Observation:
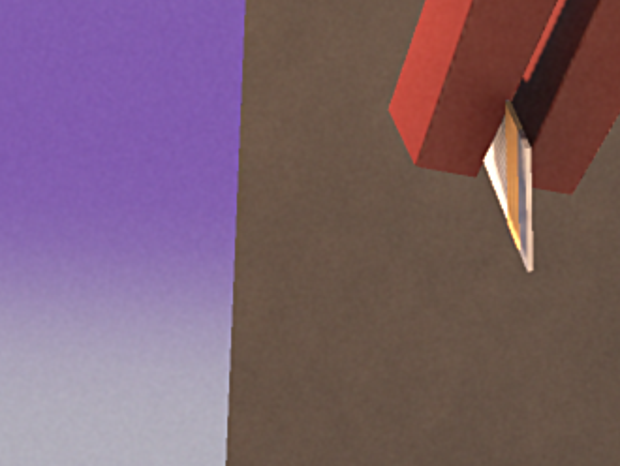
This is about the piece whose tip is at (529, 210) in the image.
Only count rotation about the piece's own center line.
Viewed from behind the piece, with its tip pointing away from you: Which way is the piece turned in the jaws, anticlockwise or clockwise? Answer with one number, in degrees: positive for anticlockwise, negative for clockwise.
-24
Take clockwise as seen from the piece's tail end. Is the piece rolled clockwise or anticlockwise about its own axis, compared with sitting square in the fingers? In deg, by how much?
24° clockwise
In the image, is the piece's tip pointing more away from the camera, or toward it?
Toward
